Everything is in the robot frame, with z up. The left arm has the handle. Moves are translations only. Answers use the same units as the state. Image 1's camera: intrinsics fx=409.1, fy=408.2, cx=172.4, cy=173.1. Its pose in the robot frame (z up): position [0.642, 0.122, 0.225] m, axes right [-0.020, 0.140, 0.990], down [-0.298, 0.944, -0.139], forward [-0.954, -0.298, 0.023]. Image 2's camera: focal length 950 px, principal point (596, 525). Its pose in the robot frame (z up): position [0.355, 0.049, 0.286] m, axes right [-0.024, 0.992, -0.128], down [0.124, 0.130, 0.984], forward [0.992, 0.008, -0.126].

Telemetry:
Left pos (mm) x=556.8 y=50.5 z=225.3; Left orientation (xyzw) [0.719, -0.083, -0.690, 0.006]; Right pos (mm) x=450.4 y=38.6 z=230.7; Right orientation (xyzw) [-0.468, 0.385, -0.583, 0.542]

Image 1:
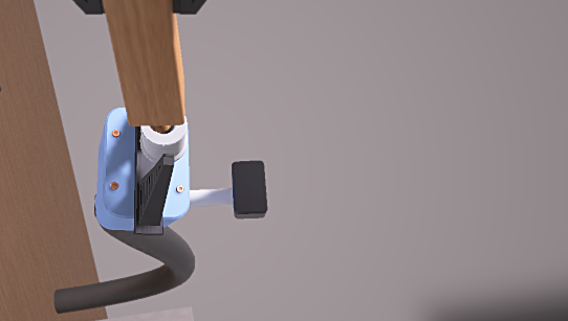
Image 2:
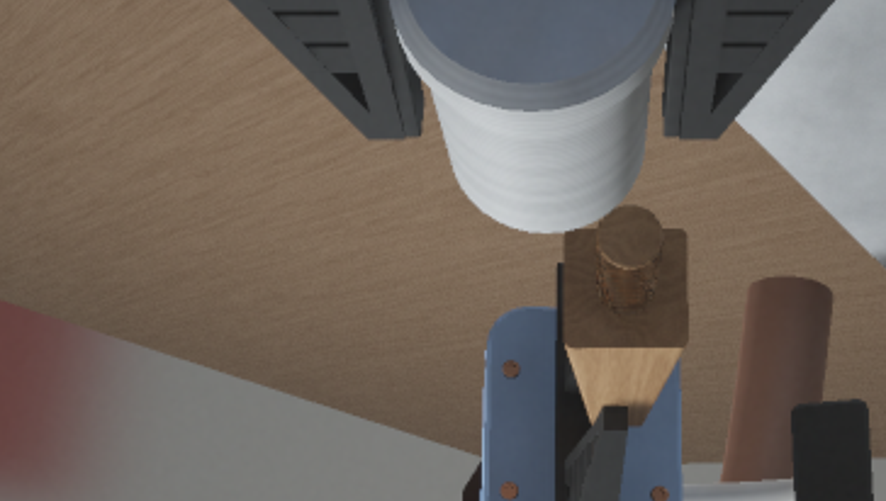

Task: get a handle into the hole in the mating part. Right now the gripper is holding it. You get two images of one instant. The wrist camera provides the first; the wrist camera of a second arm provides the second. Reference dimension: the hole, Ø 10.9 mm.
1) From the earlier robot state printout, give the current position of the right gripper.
x=450.4 y=38.6 z=230.7

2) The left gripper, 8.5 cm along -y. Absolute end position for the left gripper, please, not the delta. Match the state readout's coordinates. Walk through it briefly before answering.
Now at x=556.8 y=50.5 z=225.3
Move by x=0.0 y=-85.0 z=0.0
x: 556.8 + 0.0 = 556.8
y: 50.5 - 85.0 = -34.5
z: 225.3 + 0.0 = 225.3
Answer: x=556.8 y=-34.5 z=225.3
